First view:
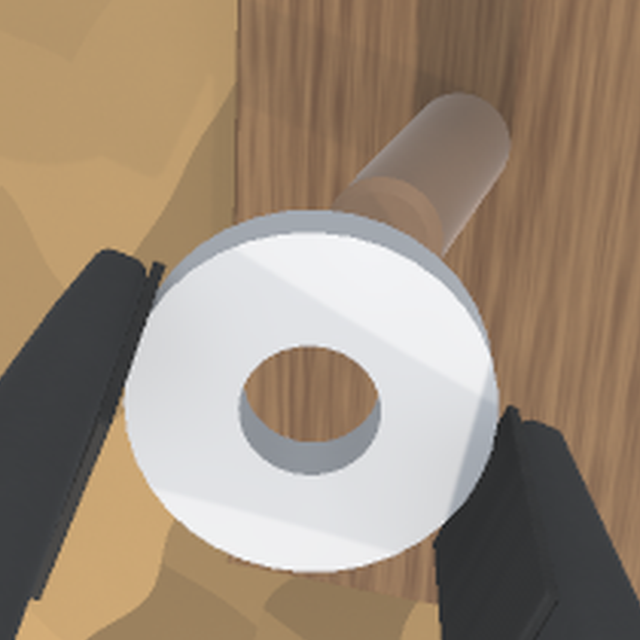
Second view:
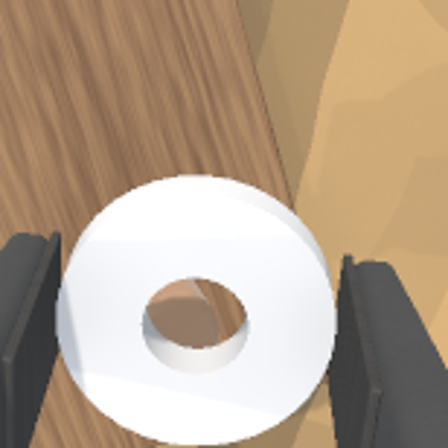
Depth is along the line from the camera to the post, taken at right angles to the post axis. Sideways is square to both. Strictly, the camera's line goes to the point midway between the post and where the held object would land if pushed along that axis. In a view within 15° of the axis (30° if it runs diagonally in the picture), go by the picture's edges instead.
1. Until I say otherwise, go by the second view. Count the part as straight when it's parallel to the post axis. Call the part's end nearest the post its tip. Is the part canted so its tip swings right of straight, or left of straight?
Right

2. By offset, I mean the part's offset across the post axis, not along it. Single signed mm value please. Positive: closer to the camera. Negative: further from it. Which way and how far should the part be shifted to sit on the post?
-9.3

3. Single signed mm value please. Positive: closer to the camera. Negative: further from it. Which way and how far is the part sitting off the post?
9.3

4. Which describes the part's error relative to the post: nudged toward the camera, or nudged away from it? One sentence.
It's nudged toward the camera.
